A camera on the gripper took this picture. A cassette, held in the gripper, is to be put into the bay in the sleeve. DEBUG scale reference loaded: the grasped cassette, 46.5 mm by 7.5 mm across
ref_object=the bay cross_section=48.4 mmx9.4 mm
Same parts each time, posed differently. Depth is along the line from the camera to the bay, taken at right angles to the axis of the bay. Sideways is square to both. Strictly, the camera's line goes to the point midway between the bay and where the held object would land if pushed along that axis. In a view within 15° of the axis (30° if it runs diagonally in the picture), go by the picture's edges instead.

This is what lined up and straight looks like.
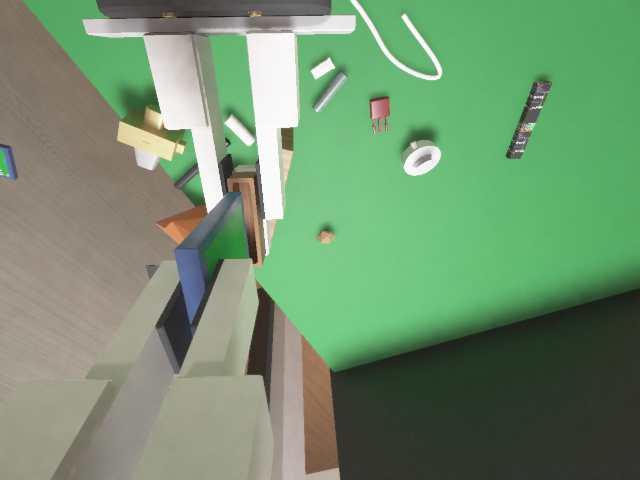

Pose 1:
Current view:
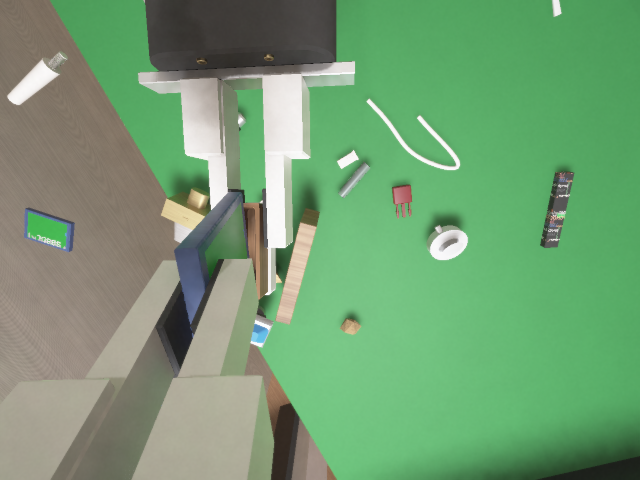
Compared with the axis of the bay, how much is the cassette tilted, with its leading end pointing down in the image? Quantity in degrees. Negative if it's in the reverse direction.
-22

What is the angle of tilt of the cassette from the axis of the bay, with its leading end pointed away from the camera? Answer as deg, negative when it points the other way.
3

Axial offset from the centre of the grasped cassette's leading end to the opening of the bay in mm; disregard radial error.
10.1 mm

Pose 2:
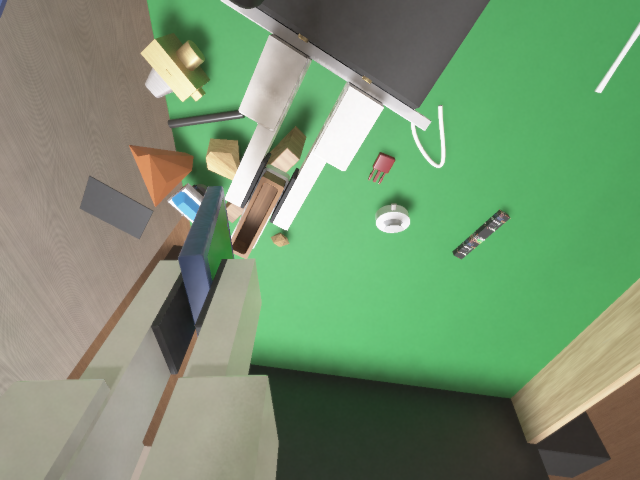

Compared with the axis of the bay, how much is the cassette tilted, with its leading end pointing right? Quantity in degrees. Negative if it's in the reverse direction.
-10

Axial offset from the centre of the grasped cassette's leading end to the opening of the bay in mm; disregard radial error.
29.8 mm

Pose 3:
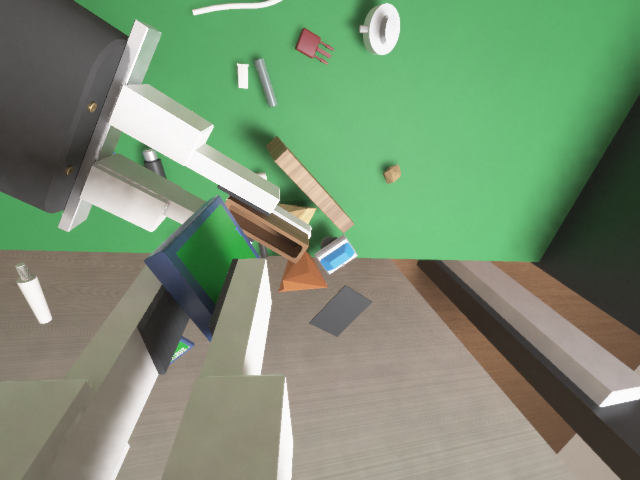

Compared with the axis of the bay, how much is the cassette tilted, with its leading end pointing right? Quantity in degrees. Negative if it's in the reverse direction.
0

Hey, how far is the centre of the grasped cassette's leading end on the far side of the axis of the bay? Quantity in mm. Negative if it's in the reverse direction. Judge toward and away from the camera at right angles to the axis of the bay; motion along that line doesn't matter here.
-0.3

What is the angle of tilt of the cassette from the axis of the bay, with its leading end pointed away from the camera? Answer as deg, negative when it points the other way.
1

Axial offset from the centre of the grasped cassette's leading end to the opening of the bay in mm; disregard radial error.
18.4 mm

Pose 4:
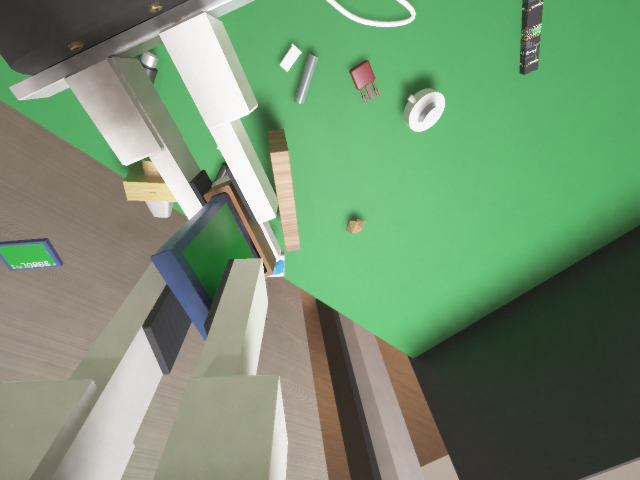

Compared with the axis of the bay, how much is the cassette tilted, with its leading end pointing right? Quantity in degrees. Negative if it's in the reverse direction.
0

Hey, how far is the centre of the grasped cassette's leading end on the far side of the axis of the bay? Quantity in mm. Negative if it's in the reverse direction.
-0.4

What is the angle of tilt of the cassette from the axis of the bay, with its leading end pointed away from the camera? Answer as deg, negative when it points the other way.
0

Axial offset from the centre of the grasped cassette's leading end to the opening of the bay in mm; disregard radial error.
0.2 mm

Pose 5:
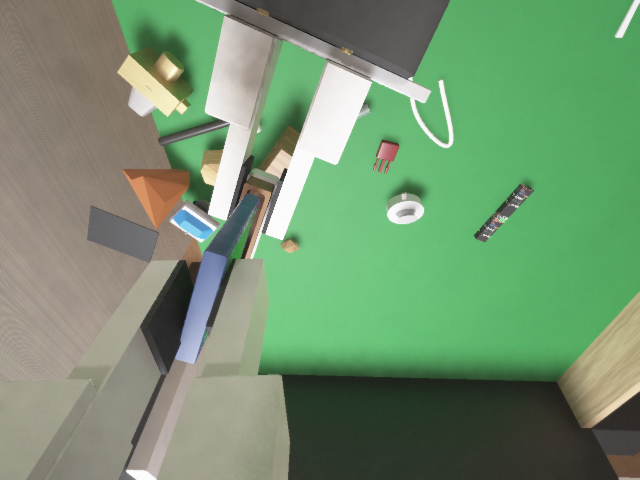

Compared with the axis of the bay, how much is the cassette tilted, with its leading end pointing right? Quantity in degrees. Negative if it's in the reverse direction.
0

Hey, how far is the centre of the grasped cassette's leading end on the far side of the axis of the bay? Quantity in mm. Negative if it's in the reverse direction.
-0.5

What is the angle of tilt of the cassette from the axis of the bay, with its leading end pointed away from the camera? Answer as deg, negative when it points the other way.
0

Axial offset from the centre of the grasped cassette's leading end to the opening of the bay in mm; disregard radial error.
5.2 mm

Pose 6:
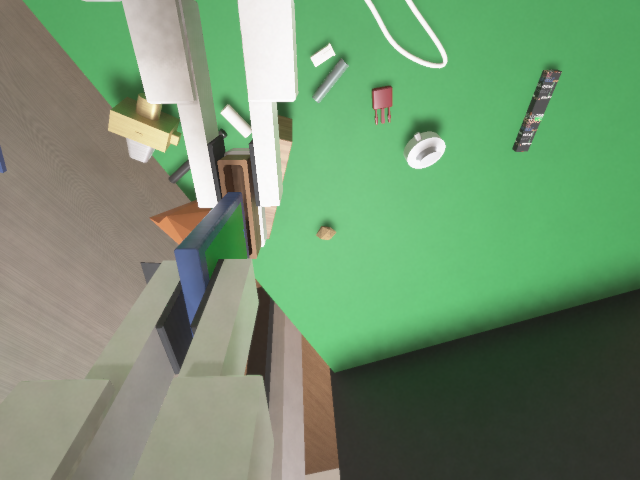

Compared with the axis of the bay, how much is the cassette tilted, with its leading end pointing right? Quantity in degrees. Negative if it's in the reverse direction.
0

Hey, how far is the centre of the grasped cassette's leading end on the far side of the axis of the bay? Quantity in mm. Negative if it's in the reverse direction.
9.5

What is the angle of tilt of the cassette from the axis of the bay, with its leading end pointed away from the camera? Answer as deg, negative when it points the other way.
0

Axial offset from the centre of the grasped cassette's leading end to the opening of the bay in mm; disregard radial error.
2.9 mm

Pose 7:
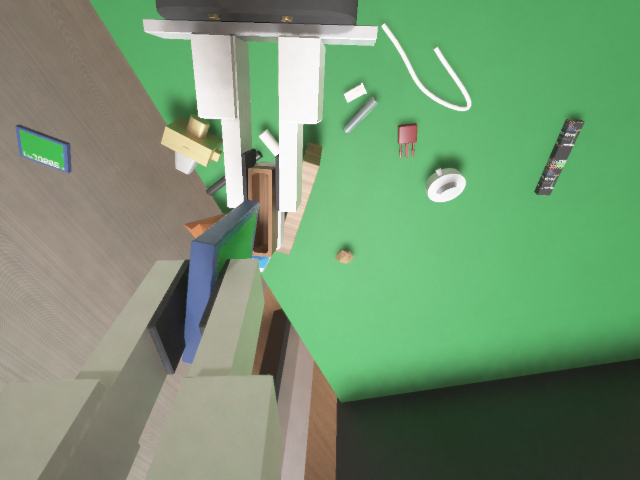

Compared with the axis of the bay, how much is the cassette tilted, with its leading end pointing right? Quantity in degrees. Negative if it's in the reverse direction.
-3

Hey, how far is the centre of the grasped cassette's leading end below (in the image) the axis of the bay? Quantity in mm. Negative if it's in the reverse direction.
9.2

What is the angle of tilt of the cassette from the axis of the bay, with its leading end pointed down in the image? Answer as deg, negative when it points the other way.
0

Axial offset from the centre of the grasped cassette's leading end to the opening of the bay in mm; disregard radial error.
27.1 mm
